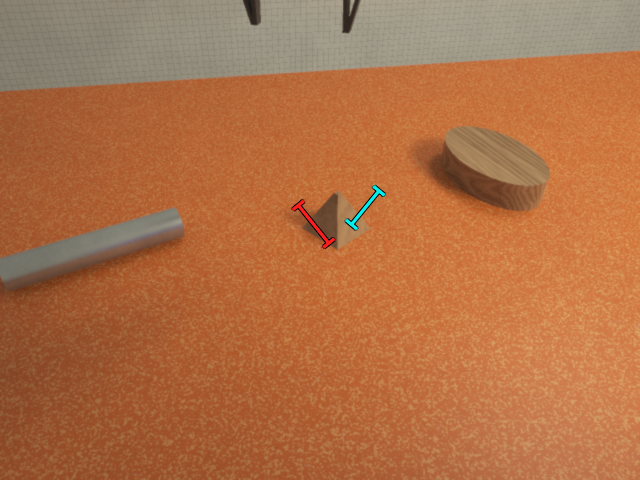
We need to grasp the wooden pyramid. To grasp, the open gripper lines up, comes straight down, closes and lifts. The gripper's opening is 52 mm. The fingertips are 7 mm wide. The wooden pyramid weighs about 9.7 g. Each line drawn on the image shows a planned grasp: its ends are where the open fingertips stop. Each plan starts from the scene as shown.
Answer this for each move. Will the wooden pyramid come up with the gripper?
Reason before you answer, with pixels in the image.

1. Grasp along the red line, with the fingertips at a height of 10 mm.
Open fingertips: (298, 205) and (328, 243)
Way in: clear.
The fingers overlap it by 2 mm from their tips.
They meet a corner or a slope.
That's too steep for friction to hold.
Answer: No

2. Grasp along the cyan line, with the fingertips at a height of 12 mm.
Open fingertips: (351, 224) and (378, 190)
Way in: a finger hits the wooden pyramid at (347, 223).
Answer: No
